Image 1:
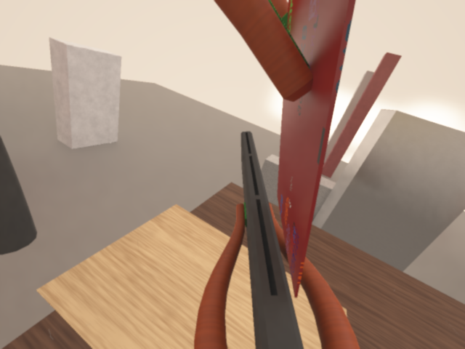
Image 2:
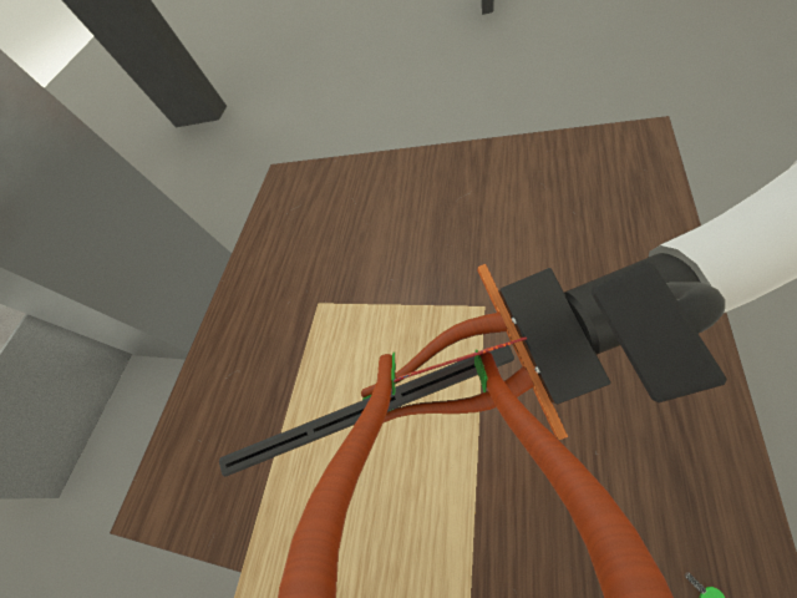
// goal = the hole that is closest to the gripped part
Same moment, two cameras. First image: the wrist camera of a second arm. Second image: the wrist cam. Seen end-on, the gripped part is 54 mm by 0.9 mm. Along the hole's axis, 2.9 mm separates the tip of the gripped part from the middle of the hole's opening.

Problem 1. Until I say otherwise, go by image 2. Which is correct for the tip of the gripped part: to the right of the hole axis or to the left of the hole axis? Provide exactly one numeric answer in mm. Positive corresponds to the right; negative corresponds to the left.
-0.7

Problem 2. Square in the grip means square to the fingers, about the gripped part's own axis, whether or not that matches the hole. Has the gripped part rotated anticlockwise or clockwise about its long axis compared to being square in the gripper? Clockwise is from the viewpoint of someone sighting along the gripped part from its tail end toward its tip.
Anticlockwise

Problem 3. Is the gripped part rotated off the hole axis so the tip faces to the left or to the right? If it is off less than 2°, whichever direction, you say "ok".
Left

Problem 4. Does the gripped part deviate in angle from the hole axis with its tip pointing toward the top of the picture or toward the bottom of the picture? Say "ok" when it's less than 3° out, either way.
ok

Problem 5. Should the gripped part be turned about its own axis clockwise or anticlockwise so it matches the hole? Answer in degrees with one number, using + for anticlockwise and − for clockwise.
4

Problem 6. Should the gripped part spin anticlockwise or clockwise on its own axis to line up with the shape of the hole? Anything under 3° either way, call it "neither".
Anticlockwise

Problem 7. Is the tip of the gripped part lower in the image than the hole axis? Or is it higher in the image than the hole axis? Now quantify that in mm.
9.1 mm higher

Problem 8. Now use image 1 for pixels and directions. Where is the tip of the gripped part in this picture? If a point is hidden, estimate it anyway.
[284, 234]

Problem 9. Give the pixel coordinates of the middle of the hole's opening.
[264, 235]

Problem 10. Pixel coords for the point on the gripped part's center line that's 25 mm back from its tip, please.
[288, 190]

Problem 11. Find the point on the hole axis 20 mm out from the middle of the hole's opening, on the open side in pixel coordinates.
[265, 201]

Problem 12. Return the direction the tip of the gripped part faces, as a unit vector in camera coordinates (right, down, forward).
[0.07, 0.83, 0.55]

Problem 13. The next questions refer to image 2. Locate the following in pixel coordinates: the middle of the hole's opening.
[442, 378]

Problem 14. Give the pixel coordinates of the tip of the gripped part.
[441, 363]

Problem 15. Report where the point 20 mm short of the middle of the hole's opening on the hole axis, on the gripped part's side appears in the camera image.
[443, 379]

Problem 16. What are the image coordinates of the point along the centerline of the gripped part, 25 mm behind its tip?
[445, 362]

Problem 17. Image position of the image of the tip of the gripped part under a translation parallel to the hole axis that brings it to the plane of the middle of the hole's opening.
[441, 363]

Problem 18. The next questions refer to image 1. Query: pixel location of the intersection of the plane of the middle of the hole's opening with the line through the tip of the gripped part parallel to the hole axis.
[284, 239]
